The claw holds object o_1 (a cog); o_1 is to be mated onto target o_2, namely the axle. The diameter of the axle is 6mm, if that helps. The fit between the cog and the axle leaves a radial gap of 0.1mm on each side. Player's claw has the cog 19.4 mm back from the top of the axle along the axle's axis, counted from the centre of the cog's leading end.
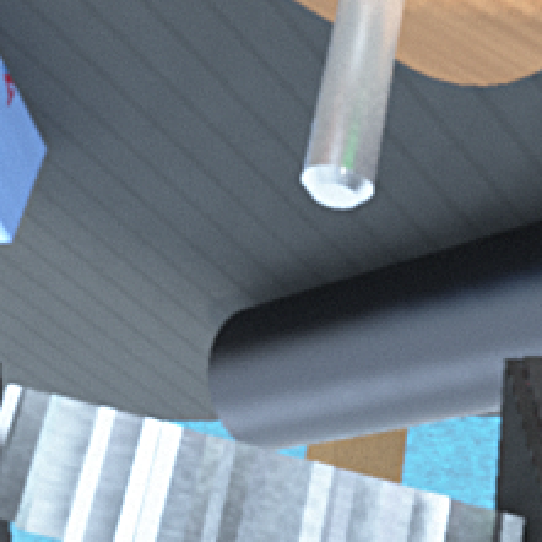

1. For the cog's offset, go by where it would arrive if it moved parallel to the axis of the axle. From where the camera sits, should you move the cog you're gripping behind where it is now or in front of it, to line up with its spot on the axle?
In front

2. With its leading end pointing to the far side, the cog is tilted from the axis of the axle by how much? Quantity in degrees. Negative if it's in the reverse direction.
-16

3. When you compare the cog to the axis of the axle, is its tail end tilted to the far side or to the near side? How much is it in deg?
16° to the far side

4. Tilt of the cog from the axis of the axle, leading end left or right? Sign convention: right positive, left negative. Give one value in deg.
1

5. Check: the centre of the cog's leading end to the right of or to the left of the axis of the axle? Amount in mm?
1.6 mm left

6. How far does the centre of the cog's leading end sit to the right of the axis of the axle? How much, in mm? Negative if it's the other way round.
-1.6

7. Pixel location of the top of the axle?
(335, 195)

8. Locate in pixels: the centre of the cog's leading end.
(264, 452)

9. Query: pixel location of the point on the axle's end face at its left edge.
(312, 190)

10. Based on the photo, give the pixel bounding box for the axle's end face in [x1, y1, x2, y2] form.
[312, 183, 358, 207]

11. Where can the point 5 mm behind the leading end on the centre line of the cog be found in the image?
(248, 527)

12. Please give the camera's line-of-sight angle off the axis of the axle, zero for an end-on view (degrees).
63

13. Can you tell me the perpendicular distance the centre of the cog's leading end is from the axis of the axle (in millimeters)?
4.1
